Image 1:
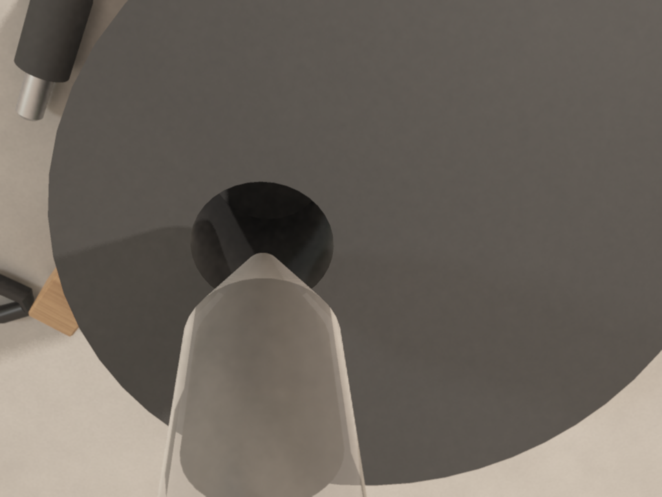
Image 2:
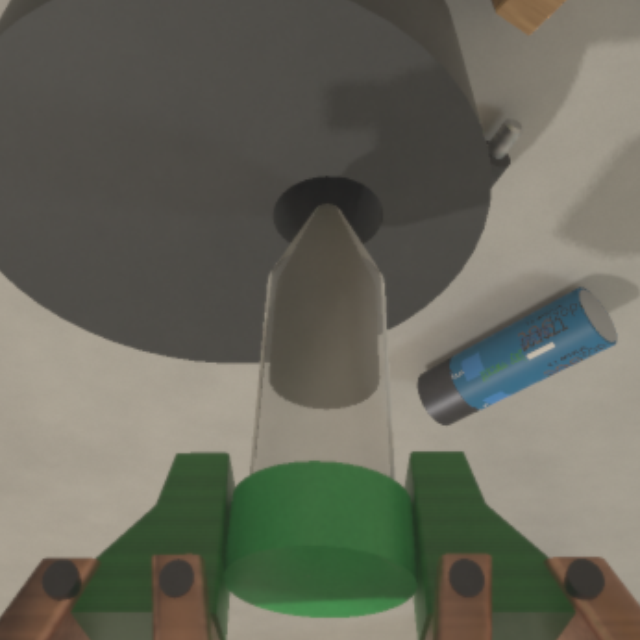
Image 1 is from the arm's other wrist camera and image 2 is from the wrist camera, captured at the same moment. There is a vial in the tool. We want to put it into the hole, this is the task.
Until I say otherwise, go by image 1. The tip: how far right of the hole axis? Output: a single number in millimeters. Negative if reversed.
0.3
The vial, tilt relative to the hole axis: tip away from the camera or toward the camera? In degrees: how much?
toward, 1°
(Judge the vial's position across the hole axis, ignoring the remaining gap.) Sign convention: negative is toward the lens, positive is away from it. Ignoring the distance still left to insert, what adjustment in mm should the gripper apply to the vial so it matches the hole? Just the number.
-2.9
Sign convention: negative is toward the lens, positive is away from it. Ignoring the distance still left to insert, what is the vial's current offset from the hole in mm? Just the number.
2.9
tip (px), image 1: (262, 267)
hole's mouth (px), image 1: (262, 246)
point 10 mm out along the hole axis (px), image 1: (260, 278)
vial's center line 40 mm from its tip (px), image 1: (263, 448)
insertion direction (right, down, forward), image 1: [-0.06, -0.51, 0.86]
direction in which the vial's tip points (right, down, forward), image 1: [-0.09, -0.52, 0.85]
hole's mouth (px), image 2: (328, 216)
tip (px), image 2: (327, 213)
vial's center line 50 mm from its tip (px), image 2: (323, 426)
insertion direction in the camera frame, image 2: [0.01, -0.69, 0.73]
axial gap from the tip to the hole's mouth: 1.8 mm
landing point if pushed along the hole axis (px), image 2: (327, 207)
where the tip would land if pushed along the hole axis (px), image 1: (263, 261)
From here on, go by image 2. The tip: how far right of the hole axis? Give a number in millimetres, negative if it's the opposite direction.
-0.1
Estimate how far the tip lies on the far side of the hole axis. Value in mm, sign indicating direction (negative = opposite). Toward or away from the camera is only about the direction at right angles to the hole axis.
-2.9
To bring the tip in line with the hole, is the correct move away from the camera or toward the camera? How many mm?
away, 2.9 mm
